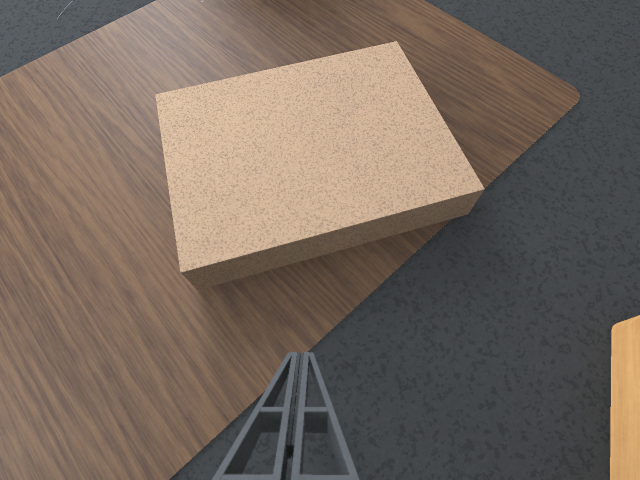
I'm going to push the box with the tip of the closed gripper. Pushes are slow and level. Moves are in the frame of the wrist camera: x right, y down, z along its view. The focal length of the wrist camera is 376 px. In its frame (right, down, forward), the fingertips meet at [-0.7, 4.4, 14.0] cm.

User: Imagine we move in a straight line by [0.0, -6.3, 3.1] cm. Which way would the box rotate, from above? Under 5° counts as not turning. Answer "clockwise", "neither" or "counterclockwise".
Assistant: neither
